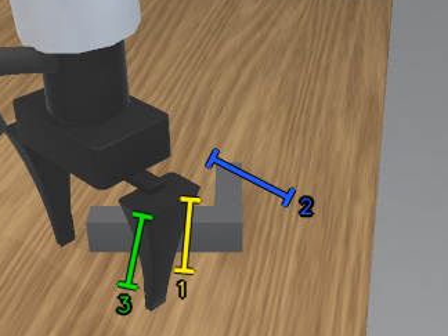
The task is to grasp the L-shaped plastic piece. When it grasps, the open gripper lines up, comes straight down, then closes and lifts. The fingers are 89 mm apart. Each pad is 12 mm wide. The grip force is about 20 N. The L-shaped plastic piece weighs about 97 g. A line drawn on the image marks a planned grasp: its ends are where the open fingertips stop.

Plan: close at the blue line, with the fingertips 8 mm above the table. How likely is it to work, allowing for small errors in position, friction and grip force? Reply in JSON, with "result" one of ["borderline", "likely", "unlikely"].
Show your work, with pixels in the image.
Open fingertips: (212, 158) and (288, 197)
Way in: clear.
Between the pads: nothing. They close 3 mm to the side of it.
Answer: {"result": "unlikely"}
